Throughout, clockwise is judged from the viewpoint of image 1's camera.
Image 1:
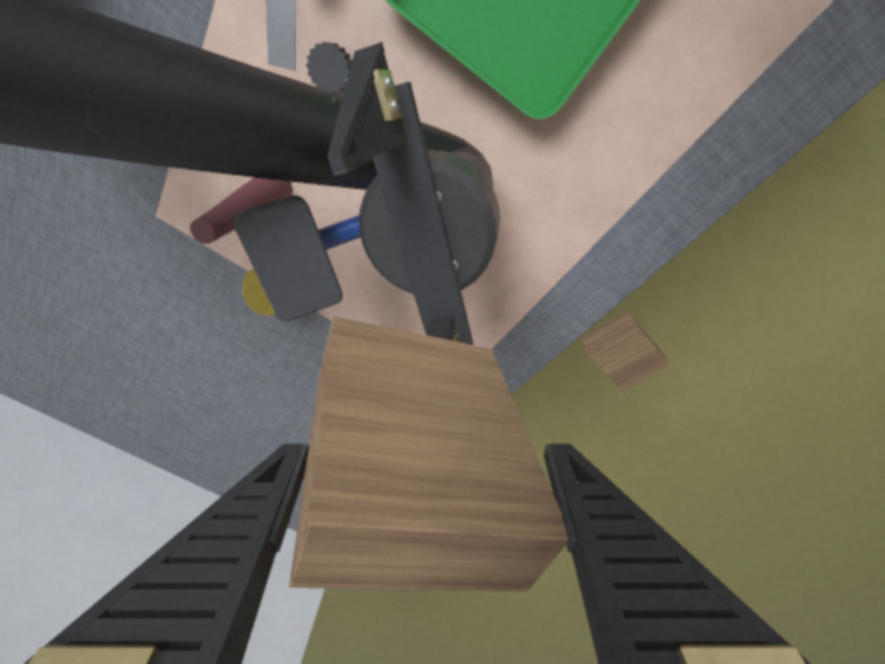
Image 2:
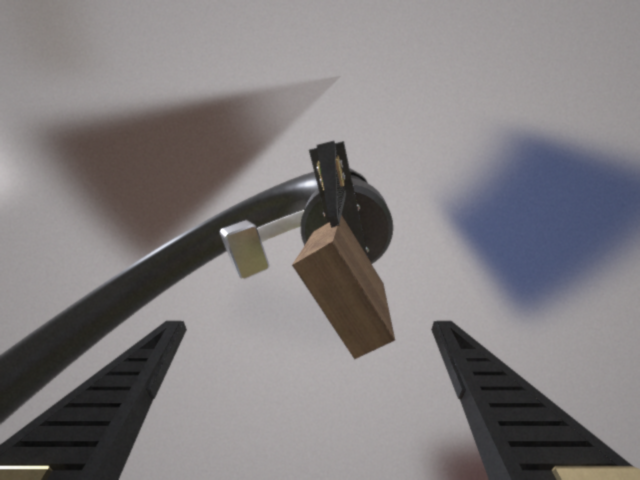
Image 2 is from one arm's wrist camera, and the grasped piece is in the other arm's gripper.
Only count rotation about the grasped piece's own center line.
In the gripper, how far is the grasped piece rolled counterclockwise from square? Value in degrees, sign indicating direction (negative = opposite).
-20
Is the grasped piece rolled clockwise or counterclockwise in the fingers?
Clockwise
